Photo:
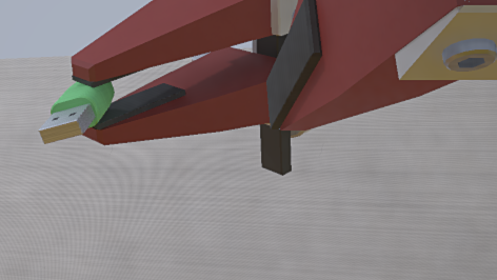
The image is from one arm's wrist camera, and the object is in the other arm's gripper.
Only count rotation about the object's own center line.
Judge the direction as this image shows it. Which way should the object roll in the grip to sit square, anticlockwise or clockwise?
clockwise
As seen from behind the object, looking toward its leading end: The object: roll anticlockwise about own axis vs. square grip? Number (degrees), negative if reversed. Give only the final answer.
-15.0
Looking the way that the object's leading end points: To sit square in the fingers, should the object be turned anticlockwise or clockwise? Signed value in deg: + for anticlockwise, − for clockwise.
15.0
